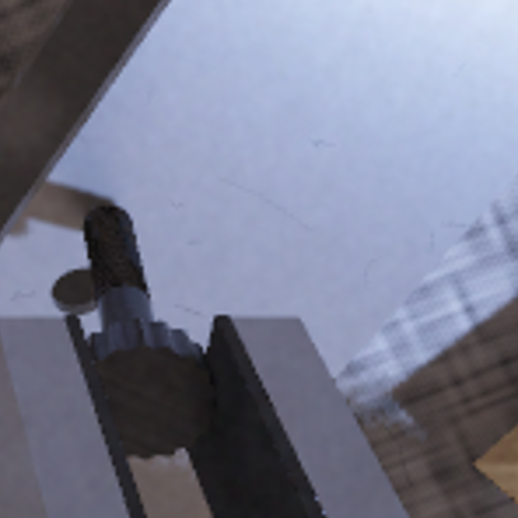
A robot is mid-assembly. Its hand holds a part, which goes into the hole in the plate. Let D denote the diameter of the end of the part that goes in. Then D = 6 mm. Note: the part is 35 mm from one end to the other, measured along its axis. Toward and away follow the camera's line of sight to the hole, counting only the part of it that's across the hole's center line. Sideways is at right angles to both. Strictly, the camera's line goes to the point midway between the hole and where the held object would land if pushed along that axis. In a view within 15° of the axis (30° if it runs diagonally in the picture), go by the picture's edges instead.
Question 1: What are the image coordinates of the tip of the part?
(107, 224)
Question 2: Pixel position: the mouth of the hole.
(80, 291)
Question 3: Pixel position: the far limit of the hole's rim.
(89, 313)
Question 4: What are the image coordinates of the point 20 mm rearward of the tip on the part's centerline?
(126, 318)
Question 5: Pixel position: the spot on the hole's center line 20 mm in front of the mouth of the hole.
(119, 400)
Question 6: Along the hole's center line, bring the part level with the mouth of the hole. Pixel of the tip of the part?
(104, 217)
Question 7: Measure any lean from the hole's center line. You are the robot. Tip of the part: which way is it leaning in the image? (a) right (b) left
a
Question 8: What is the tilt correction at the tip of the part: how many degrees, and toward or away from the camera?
7° toward the camera
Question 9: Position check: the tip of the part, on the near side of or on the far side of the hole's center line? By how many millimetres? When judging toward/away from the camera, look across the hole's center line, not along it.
Near side, 10.0 mm
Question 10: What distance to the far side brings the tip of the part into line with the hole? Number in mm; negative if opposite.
10.0
